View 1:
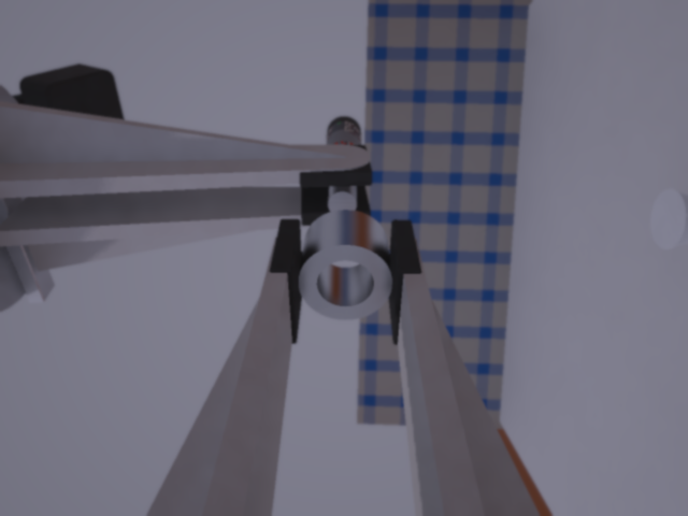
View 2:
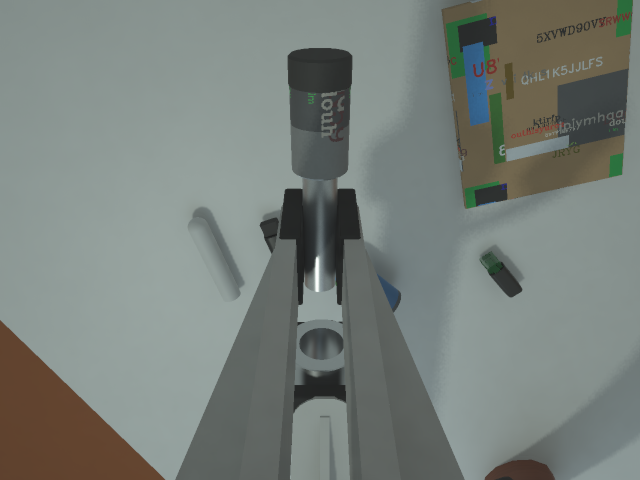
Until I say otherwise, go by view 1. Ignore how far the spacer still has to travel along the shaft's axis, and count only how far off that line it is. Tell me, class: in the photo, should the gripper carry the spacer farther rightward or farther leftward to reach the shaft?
It should carry it farther leftward.

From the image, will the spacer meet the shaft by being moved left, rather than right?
Yes
